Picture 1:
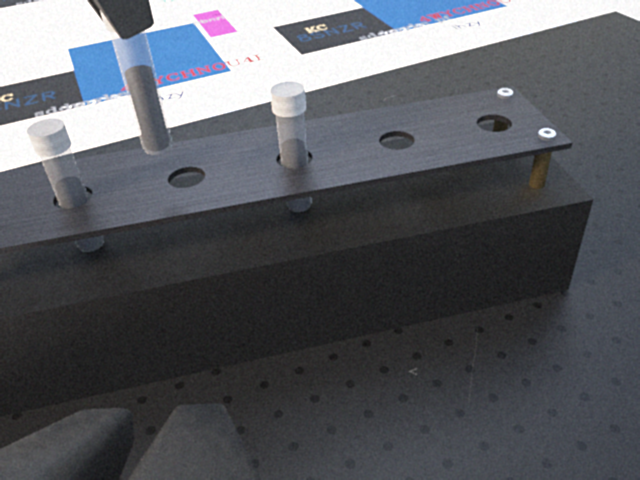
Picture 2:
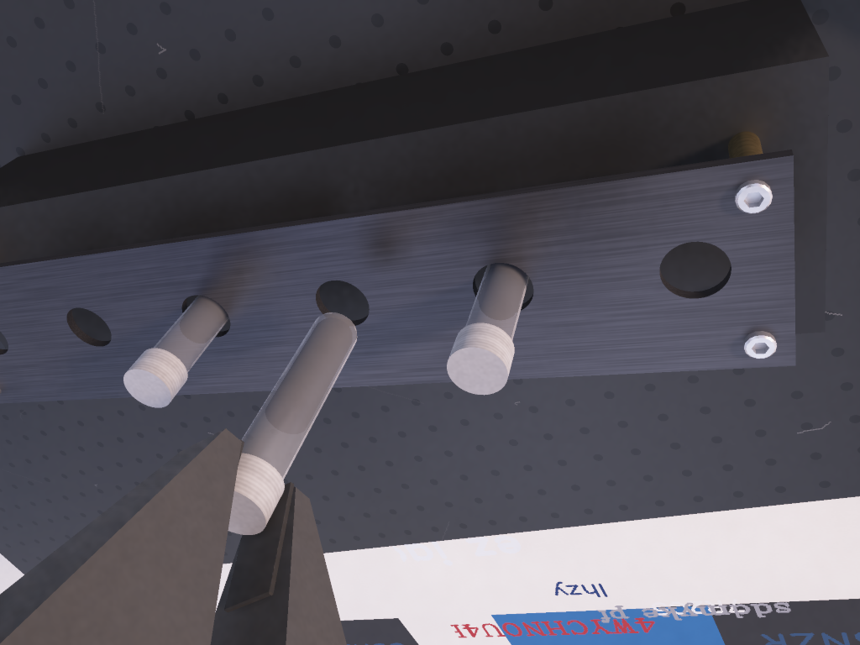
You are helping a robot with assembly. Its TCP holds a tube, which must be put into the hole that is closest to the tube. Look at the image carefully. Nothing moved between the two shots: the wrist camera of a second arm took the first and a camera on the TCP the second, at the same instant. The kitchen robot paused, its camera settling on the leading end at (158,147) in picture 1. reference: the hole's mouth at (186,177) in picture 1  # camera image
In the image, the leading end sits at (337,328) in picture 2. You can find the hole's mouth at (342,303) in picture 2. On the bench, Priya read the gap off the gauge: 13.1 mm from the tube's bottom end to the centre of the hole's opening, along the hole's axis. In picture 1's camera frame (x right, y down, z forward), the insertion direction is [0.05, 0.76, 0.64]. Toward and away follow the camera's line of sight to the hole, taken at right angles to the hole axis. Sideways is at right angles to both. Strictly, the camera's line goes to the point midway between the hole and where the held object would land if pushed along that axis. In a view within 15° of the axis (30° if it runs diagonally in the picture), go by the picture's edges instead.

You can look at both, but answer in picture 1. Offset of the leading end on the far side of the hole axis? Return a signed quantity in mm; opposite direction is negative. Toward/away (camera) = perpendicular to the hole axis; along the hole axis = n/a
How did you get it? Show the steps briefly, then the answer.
Picture 1: leading end at (158,147), hole at (186,177)
Picture 2: leading end at (337,328), hole at (342,303)
Let g be the gap along the axis, d the offset away from picture 1's camera, and s the offset to the right in picture 1
s ≈ -5.6 mm
In picture 1 it looks 9.4 mm out along the axis: 0.84 g + 0.54 d + 0.01 s = 9.4
In picture 2 it looks 1.5 mm across the axis (right is positive): 0.75 d - 0.66 s = 1.5
Solving: g = 13.1 mm, d = -2.9 mm
=> -2.9

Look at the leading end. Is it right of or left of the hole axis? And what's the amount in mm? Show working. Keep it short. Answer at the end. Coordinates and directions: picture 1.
Leading end at (158,147), hole at (186,177)
Gap along the axis ≈ 13.1 mm
Pushed straight in, it lands at (168,186)
Its miss has a component of 19.6 px left
Scale that way ≈ 3.51 px/mm
Offset = 19.6 / 3.51 = 5.6 mm
=> 5.6 mm left

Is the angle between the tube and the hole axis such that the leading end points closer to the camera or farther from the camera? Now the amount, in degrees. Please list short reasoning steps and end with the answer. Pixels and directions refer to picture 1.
Leading end at (158,147)
30 mm back along its center line: (130,42)
If it were straight, that would be at (130,42)
The difference has a component of 0.0 px closer to the camera
At about 1.54 px/mm, that's 0.0 / 1.54 = 0.0 mm
Its back end leans asin(0.0 / 30) = 0° that way
=> 0°

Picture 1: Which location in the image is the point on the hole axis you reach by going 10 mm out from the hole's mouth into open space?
(179,147)

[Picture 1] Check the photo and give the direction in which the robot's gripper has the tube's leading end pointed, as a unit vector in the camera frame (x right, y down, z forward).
[0.05, 0.76, 0.64]

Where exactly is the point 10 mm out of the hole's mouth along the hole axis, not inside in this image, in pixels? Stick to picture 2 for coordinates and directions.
(323,335)

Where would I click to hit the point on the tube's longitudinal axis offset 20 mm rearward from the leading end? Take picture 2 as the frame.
(292,406)

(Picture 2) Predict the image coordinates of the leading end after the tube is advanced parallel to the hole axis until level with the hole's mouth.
(361,287)
